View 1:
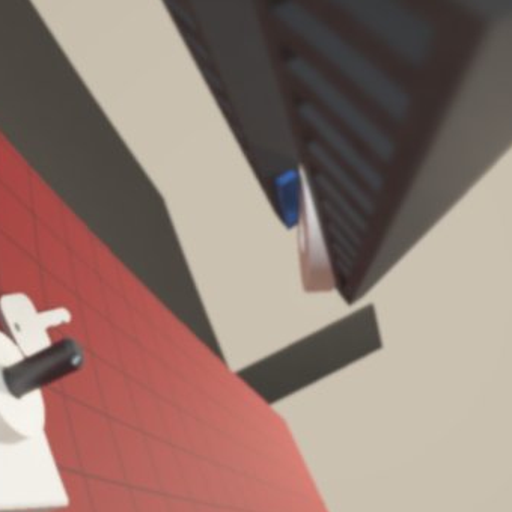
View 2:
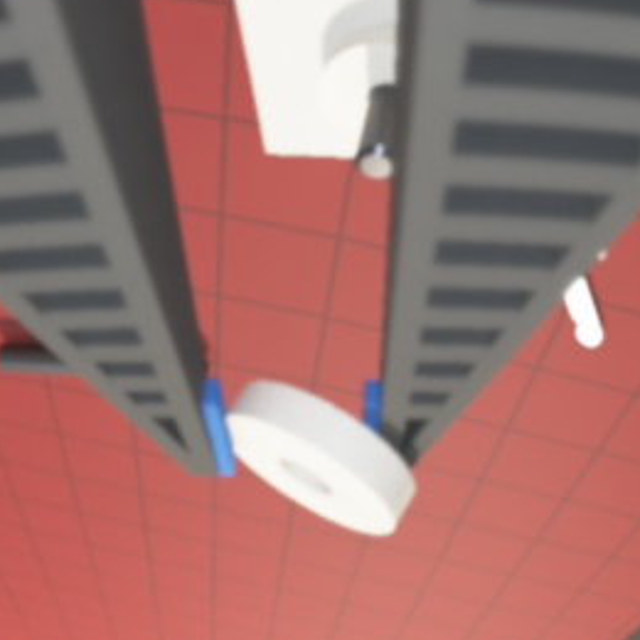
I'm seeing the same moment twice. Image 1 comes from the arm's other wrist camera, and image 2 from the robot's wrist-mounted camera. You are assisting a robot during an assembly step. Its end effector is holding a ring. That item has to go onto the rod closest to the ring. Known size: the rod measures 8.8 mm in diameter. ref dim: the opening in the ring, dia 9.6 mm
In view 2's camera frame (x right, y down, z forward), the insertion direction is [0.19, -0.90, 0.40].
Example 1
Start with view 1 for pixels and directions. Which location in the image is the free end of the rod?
(79, 350)
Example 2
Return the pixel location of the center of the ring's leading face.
(301, 232)
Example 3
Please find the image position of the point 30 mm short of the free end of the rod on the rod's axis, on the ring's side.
(185, 299)
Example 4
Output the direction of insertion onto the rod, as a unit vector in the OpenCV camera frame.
[-0.90, 0.42, -0.14]
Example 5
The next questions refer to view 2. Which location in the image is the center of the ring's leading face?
(328, 441)
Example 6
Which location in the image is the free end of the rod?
(375, 166)
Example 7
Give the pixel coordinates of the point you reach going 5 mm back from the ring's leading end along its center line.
(310, 469)
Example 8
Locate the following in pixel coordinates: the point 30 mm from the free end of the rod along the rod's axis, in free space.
(351, 285)
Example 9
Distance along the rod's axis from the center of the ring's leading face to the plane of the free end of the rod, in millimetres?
62.1 mm
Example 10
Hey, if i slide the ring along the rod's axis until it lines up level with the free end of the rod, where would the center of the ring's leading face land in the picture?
(384, 156)
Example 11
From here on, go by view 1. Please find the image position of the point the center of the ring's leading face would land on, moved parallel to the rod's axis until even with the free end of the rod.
(72, 340)
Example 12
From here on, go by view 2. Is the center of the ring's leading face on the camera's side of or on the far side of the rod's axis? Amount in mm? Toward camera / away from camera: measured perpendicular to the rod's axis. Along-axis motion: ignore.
Camera's side, 3.0 mm
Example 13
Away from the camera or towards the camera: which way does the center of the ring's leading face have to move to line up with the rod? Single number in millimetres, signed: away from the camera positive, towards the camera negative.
3.0
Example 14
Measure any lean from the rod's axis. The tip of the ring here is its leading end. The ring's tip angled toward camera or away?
toward
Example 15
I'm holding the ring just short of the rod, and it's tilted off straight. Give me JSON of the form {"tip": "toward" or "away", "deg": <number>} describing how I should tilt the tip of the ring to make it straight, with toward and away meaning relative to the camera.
{"tip": "away", "deg": 10}
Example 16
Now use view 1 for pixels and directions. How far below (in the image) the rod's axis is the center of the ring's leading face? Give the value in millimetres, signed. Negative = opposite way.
-2.8
